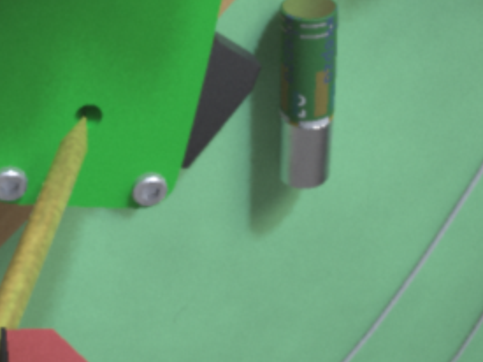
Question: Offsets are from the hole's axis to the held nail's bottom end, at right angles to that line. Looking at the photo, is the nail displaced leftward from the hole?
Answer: Yes
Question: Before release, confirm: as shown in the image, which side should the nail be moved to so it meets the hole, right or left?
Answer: Right
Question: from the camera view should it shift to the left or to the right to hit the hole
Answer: to the right
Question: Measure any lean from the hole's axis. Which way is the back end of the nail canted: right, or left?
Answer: It's canted left.
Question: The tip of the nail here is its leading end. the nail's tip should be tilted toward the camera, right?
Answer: no
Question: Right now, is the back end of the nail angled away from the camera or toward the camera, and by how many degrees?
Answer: Away from the camera, 6 degrees
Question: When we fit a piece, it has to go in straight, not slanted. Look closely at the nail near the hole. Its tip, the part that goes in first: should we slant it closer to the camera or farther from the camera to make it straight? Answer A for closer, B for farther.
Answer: B
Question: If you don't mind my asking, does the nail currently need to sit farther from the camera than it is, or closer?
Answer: farther
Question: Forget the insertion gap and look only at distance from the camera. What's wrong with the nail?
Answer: Too close to the camera.
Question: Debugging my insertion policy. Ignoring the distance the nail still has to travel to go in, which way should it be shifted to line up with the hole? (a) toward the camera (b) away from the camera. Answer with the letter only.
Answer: b
